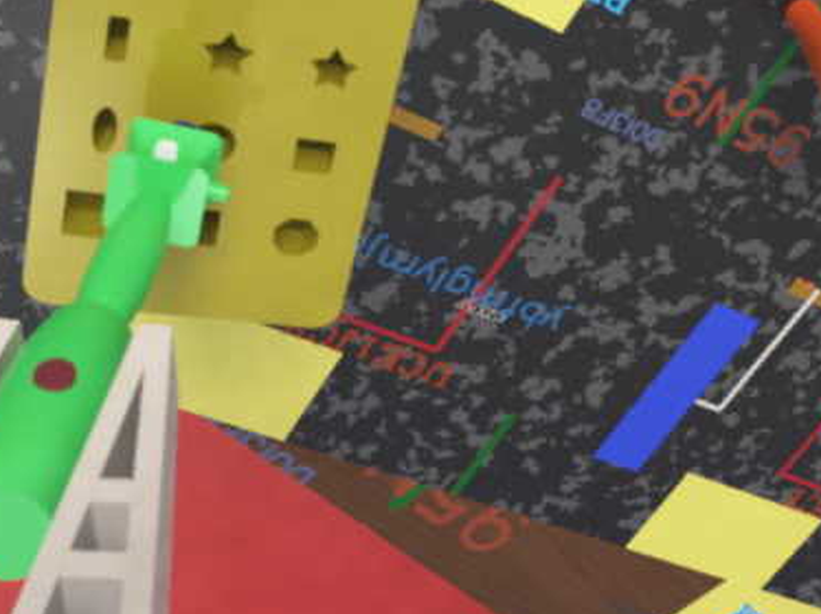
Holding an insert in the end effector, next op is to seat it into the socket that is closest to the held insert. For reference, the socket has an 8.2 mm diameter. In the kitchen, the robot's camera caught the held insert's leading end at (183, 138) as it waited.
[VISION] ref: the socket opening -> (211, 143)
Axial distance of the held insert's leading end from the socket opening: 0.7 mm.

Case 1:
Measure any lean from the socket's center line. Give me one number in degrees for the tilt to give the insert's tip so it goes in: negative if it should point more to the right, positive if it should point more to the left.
+9.0°
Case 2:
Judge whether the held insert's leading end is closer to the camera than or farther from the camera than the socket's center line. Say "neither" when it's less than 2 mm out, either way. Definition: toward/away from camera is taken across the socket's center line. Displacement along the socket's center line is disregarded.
neither
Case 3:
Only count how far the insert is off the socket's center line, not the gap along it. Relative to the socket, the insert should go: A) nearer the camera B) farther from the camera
B
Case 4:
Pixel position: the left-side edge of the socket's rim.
(186, 141)
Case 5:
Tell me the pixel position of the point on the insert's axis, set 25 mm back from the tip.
(140, 231)
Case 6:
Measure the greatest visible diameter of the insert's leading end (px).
44
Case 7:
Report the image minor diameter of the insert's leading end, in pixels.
36
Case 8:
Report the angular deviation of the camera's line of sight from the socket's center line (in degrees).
33.8
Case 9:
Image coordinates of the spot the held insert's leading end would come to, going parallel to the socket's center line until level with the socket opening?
(183, 136)
